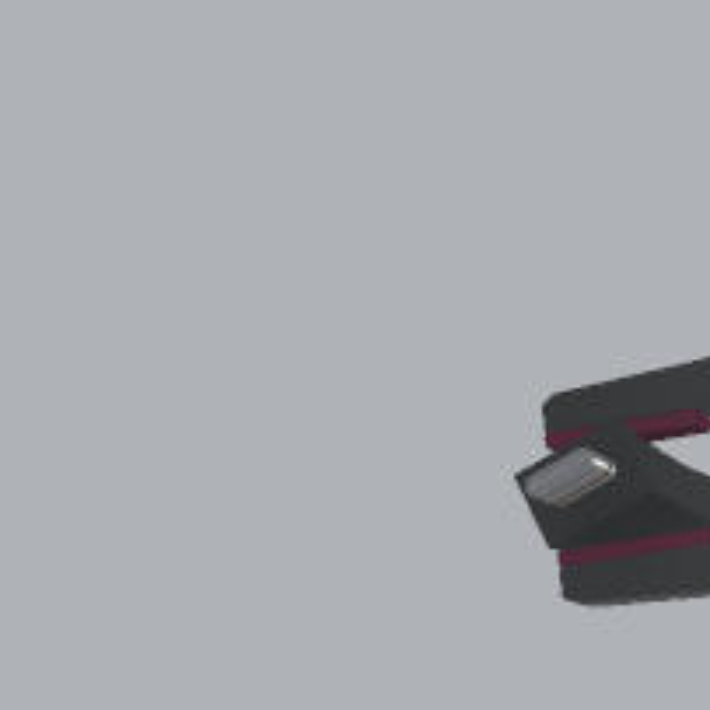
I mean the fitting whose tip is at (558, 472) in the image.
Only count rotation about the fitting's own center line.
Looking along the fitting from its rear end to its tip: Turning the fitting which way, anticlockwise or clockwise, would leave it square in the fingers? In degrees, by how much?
anticlockwise, 20 degrees
